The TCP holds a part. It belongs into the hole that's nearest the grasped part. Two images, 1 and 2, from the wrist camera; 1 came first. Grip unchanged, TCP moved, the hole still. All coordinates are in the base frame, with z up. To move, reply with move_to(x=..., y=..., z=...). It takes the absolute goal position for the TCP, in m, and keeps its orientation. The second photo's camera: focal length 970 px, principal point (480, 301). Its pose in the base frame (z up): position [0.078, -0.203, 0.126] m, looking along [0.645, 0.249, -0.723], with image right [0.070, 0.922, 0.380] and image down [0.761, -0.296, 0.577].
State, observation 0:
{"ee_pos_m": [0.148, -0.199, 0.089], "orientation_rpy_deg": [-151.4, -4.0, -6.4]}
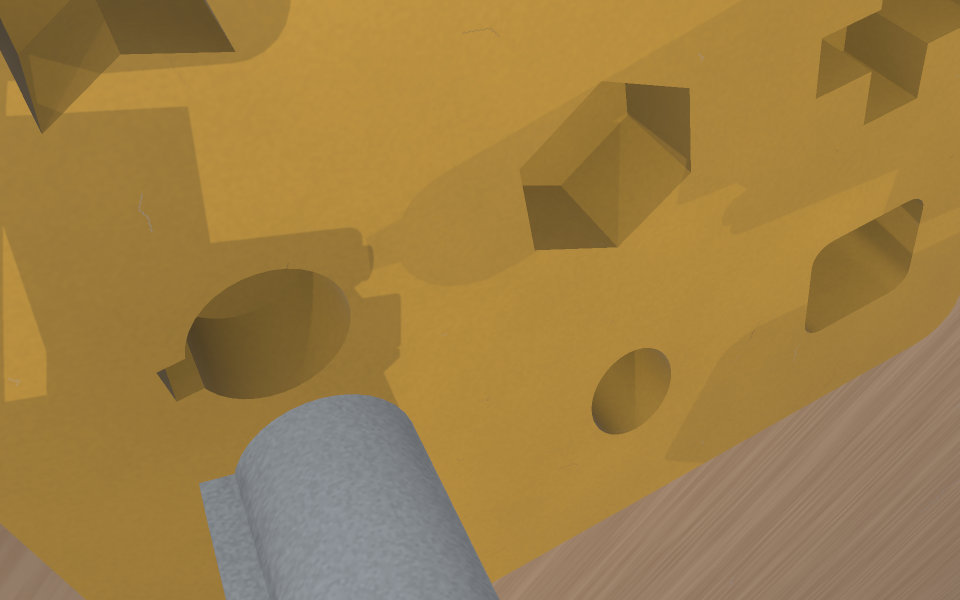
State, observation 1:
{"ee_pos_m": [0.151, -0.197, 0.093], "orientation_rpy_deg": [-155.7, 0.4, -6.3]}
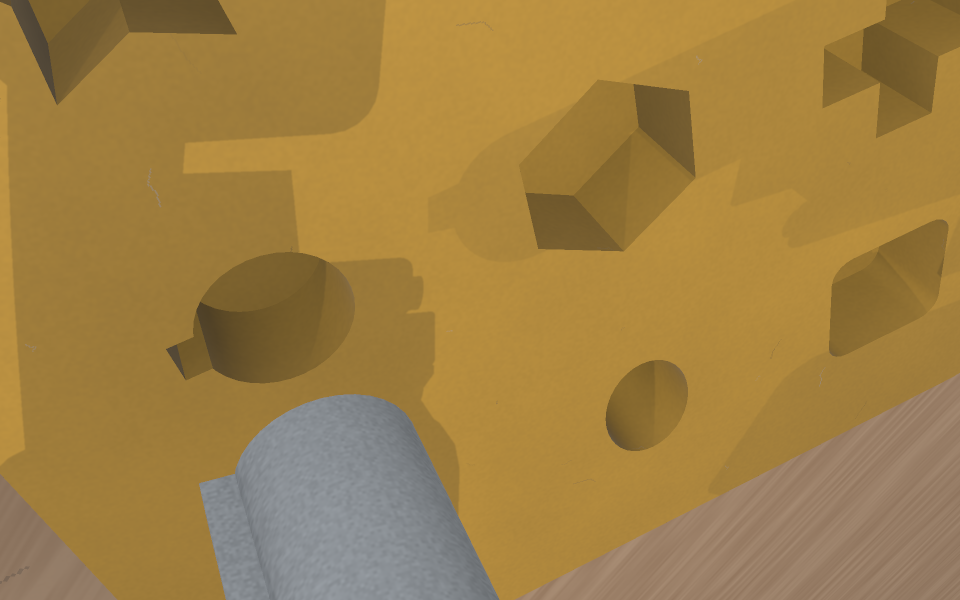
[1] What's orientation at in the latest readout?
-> [-155.7, 0.4, -6.3]
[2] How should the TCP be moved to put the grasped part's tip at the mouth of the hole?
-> move_to(x=0.152, y=-0.197, z=0.068)
